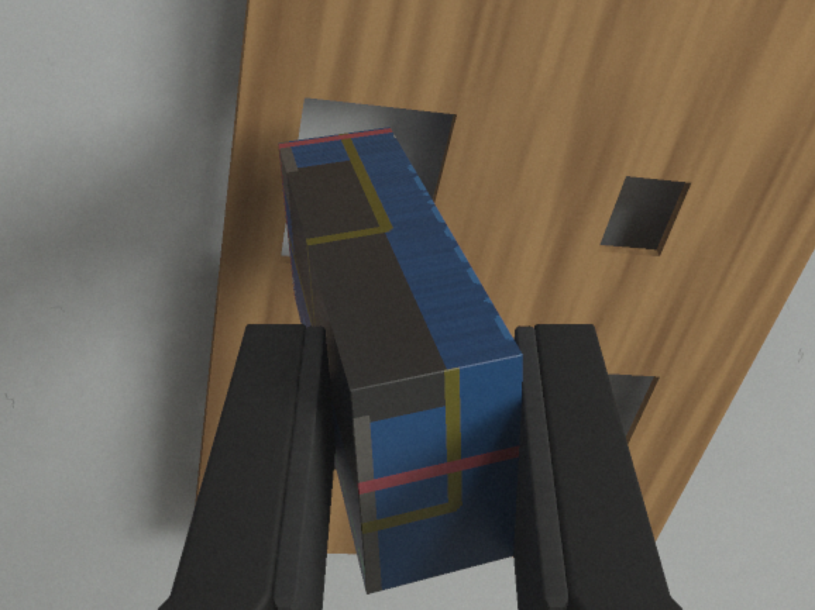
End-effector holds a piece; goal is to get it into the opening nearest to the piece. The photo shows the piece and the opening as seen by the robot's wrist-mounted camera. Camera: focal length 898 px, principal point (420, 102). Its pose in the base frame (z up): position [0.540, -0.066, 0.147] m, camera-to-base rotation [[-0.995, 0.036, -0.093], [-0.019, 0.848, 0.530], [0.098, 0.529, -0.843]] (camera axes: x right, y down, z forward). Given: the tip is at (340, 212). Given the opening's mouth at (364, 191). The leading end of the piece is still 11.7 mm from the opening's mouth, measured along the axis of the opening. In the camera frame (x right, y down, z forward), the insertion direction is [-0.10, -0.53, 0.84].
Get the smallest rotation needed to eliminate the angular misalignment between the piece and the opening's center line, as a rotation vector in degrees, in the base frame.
[-9, 9, 0]
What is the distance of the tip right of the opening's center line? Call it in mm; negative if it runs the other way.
-4
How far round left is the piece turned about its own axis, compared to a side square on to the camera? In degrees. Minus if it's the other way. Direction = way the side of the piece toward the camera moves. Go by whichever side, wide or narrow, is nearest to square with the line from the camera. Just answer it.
-14
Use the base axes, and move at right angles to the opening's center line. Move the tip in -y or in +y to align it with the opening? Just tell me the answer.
+y
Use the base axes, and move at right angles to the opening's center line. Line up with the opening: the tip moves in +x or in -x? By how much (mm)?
-x, 4 mm
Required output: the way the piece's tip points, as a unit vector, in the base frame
[0.16, 0.16, -0.97]
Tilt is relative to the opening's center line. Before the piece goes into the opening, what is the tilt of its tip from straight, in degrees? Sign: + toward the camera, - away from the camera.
-9°
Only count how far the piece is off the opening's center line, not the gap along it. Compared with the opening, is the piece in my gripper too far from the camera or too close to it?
It's too close to the camera.
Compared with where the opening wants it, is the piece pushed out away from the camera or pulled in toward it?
Pulled in
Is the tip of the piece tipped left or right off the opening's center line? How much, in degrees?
Left, 10 degrees
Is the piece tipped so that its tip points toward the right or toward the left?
Its tip points toward the left.
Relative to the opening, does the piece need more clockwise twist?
Yes.
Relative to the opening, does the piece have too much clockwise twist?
No.
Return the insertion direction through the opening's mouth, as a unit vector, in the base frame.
[0.00, 0.00, -1.00]
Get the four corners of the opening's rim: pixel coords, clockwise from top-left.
(304, 97), (457, 114), (416, 273), (280, 262)
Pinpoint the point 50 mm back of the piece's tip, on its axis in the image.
(429, 447)
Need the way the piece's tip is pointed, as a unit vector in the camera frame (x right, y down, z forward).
[-0.26, -0.37, 0.89]
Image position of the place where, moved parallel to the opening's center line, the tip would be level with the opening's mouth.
(338, 167)
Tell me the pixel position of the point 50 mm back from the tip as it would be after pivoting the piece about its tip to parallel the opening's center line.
(351, 513)
